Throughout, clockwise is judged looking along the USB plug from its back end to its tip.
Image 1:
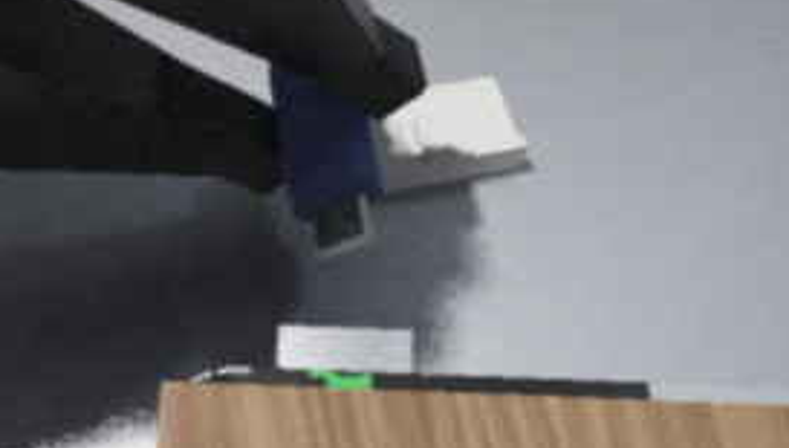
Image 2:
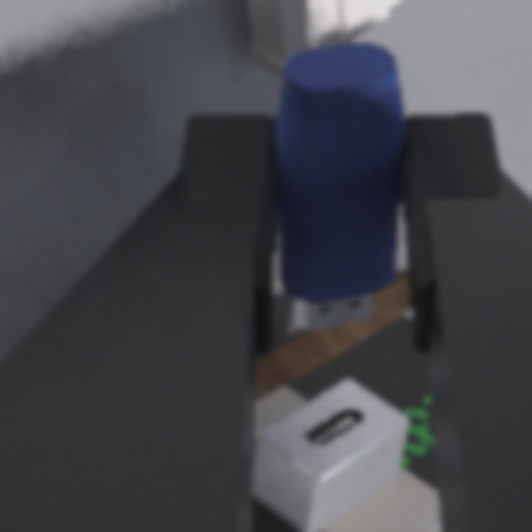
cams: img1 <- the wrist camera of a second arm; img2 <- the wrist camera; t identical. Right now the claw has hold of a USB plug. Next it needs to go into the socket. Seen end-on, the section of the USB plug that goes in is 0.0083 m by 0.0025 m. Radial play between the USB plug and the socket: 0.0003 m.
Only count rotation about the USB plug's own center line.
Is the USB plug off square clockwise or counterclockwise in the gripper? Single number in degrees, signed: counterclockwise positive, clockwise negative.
16
